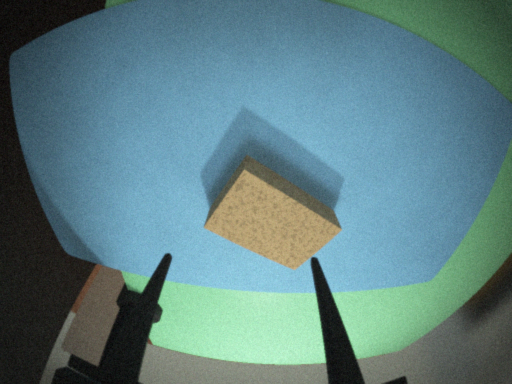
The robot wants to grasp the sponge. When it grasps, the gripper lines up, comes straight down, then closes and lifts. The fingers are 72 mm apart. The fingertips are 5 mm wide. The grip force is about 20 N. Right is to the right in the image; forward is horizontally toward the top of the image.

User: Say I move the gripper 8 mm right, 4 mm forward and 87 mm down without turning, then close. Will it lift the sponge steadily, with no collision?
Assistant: No.

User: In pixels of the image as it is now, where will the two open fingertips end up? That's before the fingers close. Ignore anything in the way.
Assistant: (214, 173) and (301, 174)

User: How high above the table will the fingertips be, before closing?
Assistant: 9 mm

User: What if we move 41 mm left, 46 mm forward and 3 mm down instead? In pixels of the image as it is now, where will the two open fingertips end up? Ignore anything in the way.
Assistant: (84, 177) and (220, 174)

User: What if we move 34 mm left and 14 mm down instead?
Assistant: (129, 233) and (244, 240)

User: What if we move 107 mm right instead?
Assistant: (371, 255) and (453, 243)

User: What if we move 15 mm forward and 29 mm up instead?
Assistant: (142, 283) and (329, 292)

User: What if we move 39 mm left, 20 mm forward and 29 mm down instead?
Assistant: (125, 194) and (237, 195)

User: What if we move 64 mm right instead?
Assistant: (295, 260) and (411, 250)

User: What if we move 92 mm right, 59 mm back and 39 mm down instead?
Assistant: (314, 269) and (387, 262)

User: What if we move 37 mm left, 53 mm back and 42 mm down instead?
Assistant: (162, 257) and (244, 262)
